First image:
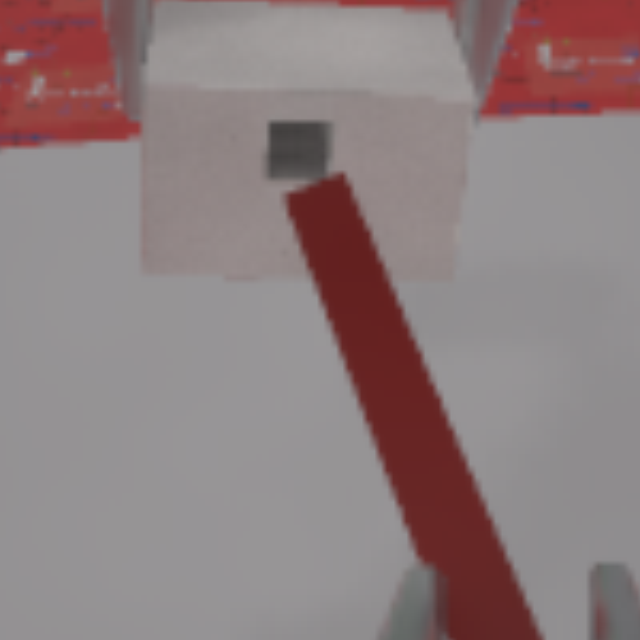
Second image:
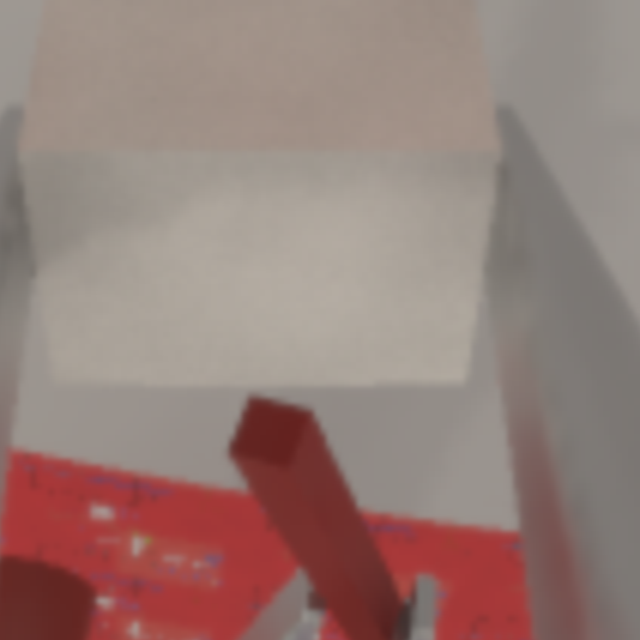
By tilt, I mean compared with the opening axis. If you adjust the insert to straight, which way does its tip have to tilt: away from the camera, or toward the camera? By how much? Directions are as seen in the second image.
Away from the camera, 13 degrees
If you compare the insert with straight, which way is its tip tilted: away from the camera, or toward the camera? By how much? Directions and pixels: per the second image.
Toward the camera, 13 degrees
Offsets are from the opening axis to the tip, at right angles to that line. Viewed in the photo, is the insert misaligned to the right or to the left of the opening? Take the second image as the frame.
Right
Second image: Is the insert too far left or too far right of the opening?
right
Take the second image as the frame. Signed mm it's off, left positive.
-1.9 mm
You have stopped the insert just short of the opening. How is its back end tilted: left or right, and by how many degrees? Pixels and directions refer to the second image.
Right, 12°
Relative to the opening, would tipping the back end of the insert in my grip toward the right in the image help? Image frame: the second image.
No
